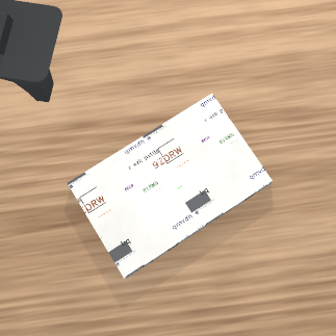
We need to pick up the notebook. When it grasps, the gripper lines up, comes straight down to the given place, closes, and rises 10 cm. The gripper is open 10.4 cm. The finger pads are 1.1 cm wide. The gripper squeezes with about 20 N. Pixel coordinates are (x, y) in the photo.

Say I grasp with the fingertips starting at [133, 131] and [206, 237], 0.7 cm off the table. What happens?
It's held firmly, and lifts cleanly.
